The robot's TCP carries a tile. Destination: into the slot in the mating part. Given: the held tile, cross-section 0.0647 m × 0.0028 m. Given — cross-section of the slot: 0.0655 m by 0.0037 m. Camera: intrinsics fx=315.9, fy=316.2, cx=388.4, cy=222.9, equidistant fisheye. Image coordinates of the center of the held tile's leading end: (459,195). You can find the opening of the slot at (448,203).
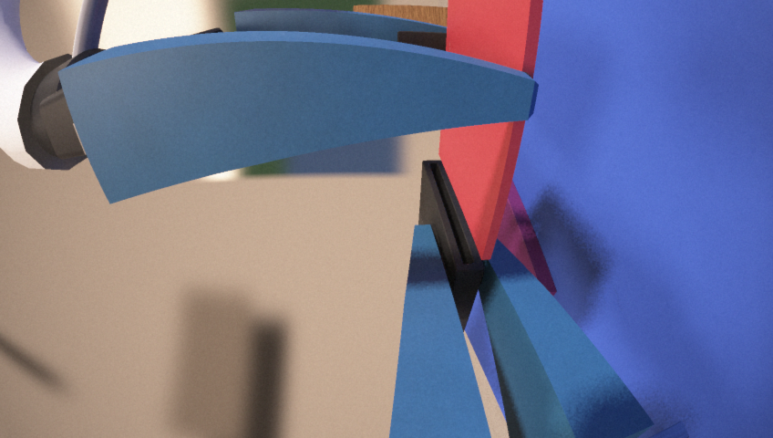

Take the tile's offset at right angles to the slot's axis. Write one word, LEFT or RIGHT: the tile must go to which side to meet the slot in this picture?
LEFT
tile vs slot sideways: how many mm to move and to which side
4.1 mm, left
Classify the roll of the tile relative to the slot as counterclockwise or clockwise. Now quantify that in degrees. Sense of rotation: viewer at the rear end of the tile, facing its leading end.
0°
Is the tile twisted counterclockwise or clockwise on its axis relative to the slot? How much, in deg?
0°
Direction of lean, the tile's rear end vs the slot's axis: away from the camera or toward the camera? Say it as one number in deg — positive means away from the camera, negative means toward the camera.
0
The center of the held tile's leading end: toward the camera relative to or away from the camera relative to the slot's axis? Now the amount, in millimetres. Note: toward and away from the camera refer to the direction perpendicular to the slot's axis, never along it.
Toward, 6.7 mm
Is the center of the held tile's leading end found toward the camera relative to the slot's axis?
Yes
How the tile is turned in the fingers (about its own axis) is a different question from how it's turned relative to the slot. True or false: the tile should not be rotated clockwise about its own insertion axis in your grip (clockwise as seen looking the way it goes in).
False
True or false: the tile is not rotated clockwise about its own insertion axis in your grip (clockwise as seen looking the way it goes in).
True
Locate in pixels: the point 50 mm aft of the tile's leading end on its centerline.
(476,58)
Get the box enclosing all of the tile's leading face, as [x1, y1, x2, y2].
[438, 154, 490, 260]
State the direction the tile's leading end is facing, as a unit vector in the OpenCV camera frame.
[0.01, 0.76, 0.65]
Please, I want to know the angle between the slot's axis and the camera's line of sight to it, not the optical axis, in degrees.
54°
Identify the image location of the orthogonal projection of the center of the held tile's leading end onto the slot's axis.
(450,184)
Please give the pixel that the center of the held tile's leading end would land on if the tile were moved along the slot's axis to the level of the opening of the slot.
(456,214)
